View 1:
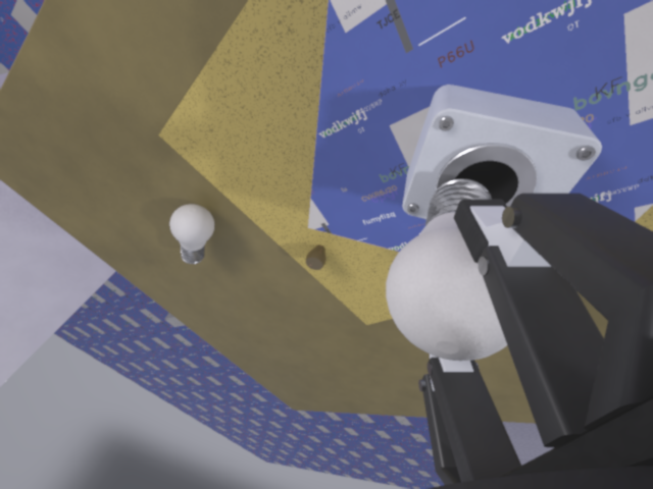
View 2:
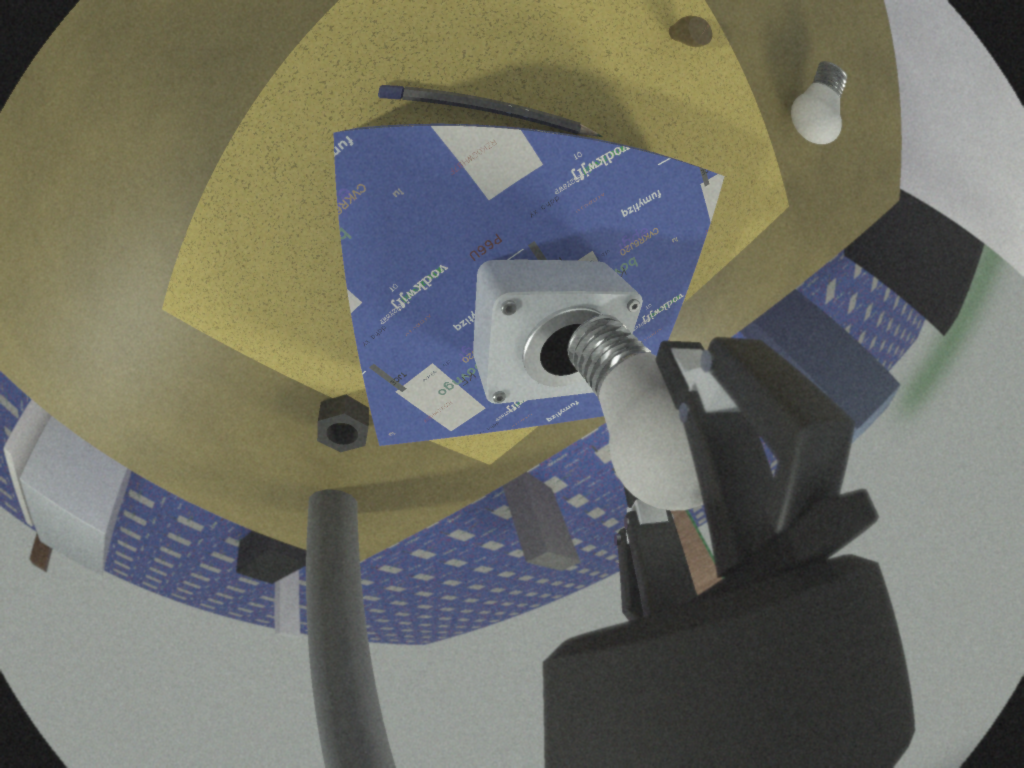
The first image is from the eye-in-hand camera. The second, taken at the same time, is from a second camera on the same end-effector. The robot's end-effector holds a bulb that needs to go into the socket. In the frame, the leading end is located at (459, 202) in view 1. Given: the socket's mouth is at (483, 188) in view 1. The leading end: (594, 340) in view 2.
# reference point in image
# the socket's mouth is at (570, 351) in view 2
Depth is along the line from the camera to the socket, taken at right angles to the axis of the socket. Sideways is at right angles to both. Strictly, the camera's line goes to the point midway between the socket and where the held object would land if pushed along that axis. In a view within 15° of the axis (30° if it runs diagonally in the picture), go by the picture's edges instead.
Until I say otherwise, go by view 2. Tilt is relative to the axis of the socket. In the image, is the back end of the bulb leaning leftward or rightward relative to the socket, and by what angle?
Rightward, 4°

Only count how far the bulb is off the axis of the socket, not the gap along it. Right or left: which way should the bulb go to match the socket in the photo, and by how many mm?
Left, 10.5 mm

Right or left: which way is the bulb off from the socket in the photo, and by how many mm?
Right, 10.5 mm

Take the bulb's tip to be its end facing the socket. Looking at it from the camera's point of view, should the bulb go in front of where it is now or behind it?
behind

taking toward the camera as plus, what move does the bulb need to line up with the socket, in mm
-1.1 mm

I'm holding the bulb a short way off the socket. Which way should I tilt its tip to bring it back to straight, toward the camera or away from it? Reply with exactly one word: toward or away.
away

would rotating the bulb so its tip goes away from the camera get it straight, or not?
yes
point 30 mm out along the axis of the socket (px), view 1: (491, 231)
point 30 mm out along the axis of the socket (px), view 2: (601, 401)
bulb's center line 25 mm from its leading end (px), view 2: (629, 380)
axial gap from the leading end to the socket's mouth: 4.0 mm
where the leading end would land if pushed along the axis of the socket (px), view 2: (590, 334)
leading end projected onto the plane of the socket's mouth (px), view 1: (459, 197)

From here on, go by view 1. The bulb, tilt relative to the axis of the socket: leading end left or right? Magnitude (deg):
4 degrees right
